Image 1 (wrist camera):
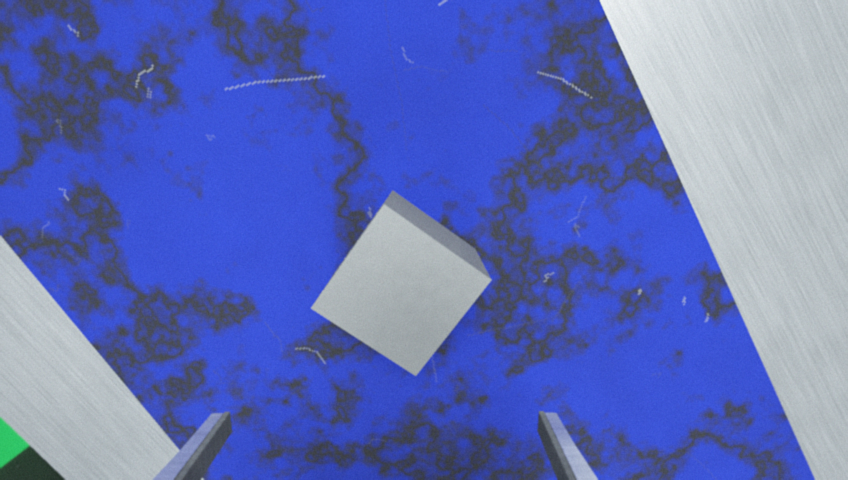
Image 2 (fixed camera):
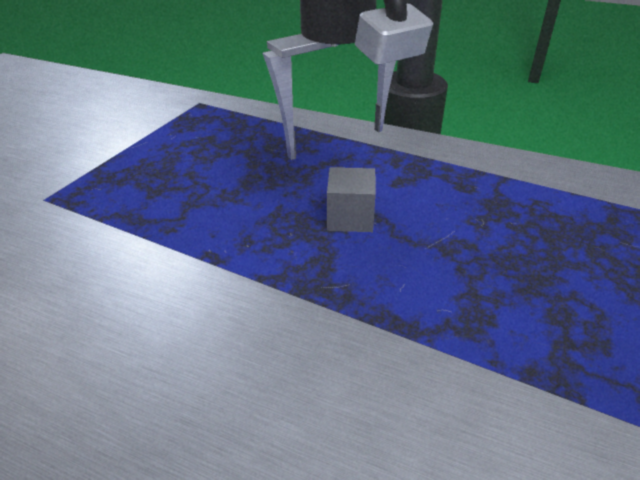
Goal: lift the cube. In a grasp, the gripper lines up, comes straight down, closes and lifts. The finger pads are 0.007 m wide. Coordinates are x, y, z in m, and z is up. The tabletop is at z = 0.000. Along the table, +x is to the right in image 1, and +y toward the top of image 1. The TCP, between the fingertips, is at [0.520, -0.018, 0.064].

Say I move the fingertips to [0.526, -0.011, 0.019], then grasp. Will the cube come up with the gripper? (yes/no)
no

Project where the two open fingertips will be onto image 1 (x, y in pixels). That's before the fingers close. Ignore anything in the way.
[295, 332] and [523, 332]

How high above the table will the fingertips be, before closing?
0.019 m

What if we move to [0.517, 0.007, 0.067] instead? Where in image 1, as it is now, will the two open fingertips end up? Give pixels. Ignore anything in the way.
[206, 347] and [535, 347]

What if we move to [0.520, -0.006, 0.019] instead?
[278, 320] and [508, 320]

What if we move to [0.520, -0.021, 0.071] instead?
[221, 446] and [543, 446]

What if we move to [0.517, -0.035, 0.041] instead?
[256, 421] and [509, 420]

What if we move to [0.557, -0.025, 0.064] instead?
[358, 440] and [658, 439]

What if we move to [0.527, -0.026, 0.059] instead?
[262, 432] and [551, 431]

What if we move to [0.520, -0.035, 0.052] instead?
[252, 443] and [524, 443]
